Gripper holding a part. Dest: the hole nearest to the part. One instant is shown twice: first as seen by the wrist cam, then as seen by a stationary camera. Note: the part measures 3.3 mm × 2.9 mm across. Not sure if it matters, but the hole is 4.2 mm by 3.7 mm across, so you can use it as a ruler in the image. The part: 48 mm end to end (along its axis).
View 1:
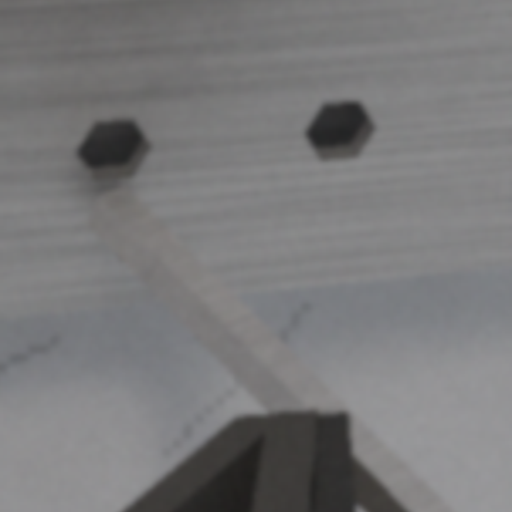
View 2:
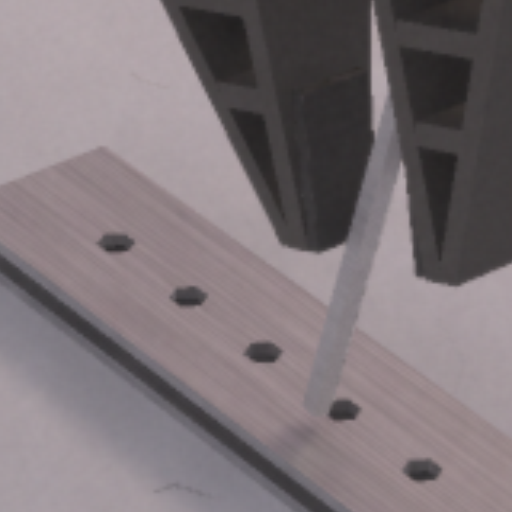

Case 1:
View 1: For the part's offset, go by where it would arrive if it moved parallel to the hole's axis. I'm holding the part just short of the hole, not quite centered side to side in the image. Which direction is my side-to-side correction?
Rightward.

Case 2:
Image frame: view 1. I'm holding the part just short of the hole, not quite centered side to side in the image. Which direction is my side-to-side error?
Leftward.

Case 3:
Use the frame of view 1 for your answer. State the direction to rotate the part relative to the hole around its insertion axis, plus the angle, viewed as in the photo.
clockwise, 6°

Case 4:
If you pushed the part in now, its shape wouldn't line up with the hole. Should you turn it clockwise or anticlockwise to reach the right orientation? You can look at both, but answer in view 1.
Turn it clockwise.

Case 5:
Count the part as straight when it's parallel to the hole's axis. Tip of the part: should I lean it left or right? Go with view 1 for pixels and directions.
Right.

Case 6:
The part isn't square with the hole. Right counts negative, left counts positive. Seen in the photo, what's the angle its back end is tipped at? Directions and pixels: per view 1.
-16°

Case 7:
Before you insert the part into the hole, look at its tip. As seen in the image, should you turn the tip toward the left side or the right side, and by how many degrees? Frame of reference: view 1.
The right side, 16 degrees

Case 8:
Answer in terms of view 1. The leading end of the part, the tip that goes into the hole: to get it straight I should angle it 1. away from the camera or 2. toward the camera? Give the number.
1

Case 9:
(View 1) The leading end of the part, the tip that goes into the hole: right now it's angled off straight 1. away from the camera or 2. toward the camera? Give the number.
2

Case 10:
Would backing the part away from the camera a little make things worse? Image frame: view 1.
Yes
